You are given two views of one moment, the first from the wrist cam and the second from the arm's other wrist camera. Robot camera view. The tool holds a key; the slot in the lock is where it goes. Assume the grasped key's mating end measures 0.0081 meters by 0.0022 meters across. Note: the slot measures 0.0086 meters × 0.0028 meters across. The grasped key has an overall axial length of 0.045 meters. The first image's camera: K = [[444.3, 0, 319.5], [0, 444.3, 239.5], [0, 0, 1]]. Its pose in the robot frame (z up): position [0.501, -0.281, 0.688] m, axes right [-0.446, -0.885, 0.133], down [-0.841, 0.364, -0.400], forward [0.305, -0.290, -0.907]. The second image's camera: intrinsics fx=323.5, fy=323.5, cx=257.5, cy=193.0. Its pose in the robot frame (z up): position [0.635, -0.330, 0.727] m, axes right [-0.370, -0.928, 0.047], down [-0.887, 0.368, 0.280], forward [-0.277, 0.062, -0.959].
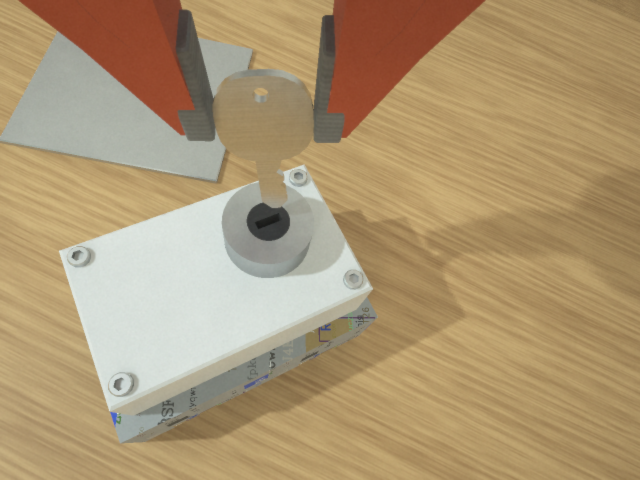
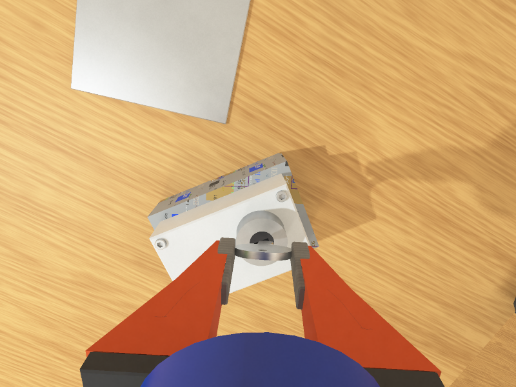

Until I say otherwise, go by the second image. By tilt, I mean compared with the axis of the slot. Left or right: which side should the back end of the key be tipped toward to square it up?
Right
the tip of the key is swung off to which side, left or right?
right
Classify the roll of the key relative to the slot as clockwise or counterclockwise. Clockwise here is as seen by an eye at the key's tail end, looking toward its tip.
Clockwise
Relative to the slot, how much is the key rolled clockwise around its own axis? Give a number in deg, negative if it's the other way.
+25
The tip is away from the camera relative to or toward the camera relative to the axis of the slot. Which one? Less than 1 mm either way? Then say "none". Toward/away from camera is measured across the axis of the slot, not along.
Toward
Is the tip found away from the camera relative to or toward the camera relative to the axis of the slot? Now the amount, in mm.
Toward, 2.3 mm
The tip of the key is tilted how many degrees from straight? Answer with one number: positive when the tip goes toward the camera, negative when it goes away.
-19°
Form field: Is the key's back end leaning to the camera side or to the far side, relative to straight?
The back end leans 19° to the camera side.
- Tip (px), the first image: (276, 205)
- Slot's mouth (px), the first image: (268, 221)
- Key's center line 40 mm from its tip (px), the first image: (260, 89)
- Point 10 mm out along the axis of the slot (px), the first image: (269, 206)
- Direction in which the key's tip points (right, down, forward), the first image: [0.02, 0.65, 0.76]
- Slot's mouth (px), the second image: (261, 242)
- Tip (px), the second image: (266, 242)
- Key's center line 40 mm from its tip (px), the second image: (262, 254)
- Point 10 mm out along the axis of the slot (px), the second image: (263, 250)
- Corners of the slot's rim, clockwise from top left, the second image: (254, 243), (268, 238), (269, 242), (255, 247)
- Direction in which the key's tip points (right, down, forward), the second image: [0.08, 0.03, 1.00]
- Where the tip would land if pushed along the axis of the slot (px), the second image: (265, 238)
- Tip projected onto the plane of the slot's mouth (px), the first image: (275, 213)
